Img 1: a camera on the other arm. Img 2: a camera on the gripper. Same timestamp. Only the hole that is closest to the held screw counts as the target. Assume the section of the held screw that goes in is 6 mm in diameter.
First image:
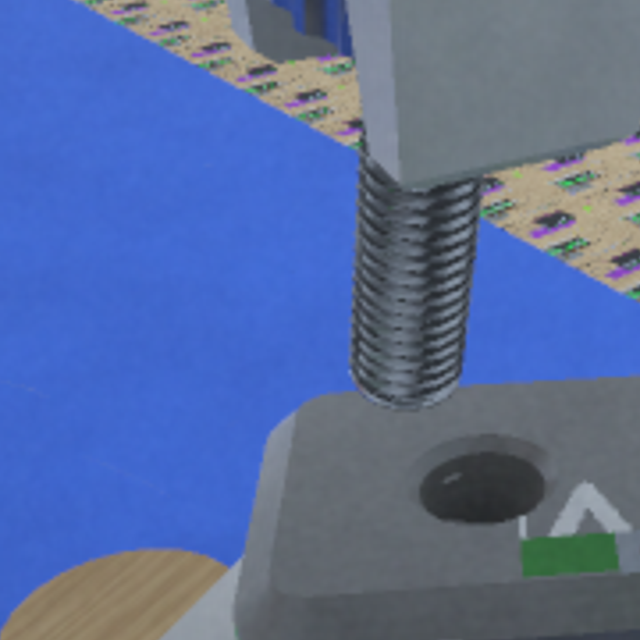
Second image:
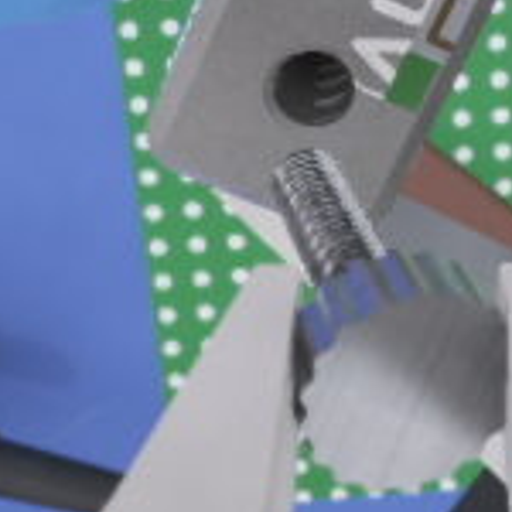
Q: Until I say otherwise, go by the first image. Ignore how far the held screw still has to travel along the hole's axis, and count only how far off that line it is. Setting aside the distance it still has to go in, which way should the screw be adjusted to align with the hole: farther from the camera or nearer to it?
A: Farther

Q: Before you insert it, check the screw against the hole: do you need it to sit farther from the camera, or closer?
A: Farther

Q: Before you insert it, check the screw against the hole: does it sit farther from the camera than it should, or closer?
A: Closer

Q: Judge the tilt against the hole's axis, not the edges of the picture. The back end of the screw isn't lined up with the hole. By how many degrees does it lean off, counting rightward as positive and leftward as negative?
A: +6°

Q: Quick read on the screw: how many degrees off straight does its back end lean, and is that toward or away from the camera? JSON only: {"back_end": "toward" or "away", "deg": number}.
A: {"back_end": "toward", "deg": 16}

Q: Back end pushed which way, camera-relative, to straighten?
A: Away from the camera.

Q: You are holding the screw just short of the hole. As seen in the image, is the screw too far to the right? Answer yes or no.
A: No

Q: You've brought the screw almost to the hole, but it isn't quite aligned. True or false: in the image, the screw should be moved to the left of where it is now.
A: False
